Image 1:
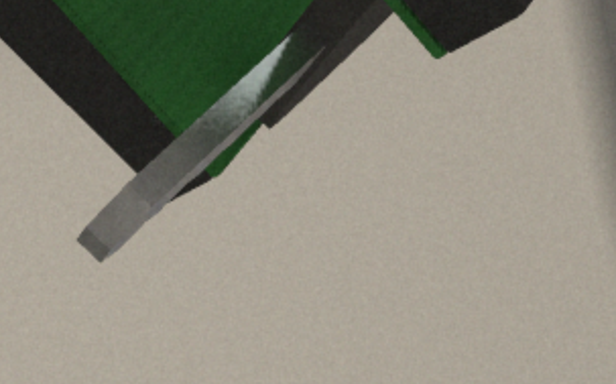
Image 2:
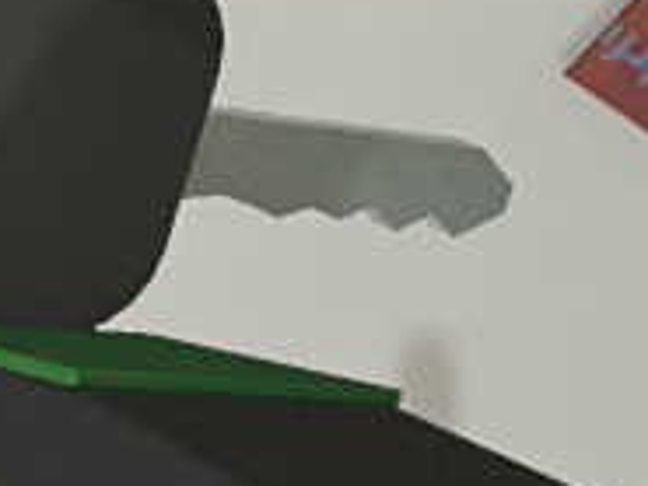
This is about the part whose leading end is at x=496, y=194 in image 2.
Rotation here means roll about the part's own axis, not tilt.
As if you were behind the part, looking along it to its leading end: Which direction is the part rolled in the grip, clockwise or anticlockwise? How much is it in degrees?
Clockwise, 14 degrees

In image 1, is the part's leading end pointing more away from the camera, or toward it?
Toward

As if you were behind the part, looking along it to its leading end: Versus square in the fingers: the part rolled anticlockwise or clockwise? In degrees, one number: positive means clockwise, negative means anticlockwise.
14

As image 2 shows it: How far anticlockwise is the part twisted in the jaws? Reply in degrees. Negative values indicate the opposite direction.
-14
